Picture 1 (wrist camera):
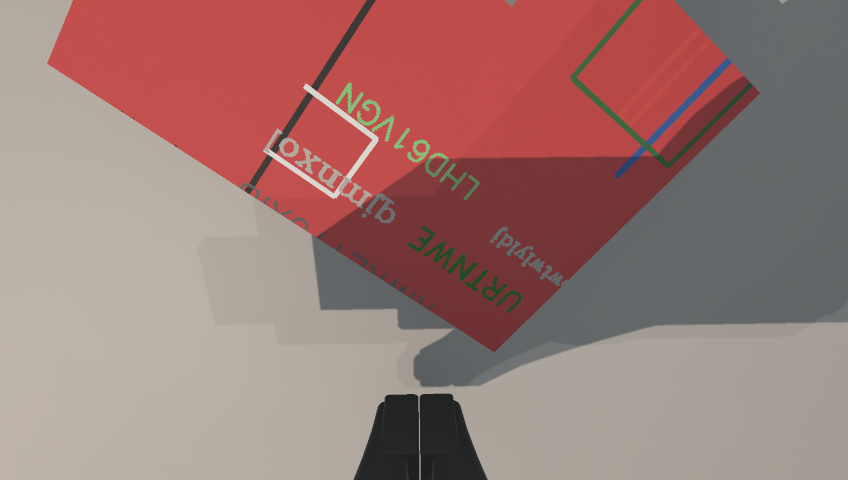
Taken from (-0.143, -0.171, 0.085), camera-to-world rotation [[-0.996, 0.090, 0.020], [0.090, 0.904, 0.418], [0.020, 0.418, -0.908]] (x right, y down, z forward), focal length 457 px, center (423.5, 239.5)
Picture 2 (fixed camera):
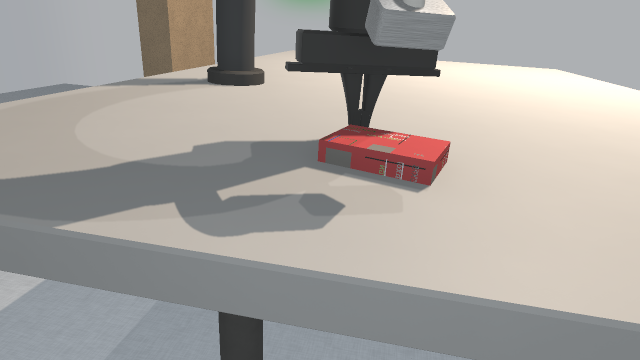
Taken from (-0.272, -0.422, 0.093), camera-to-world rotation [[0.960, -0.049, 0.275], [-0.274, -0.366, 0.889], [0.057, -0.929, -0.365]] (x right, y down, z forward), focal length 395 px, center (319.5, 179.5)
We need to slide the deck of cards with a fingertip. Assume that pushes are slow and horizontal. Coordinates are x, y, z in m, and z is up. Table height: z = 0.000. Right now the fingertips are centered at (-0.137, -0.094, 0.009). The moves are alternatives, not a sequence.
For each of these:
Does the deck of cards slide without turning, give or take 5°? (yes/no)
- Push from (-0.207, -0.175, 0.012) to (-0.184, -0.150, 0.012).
no
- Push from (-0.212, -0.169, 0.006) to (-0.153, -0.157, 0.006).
no
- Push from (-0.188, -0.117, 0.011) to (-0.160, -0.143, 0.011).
yes
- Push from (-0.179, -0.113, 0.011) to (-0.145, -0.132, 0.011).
no
